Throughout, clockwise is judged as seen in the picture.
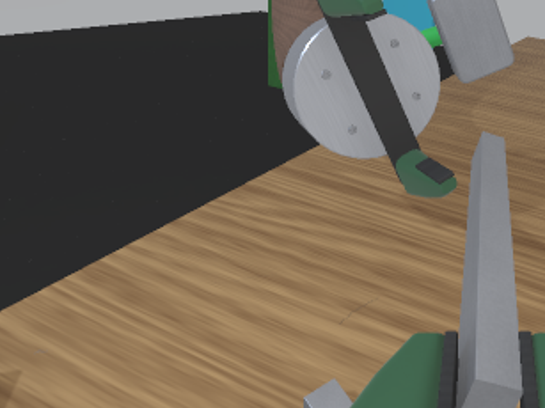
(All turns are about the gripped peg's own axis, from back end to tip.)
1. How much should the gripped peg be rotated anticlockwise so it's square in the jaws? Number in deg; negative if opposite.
19
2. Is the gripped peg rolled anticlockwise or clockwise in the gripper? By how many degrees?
Clockwise, 19 degrees
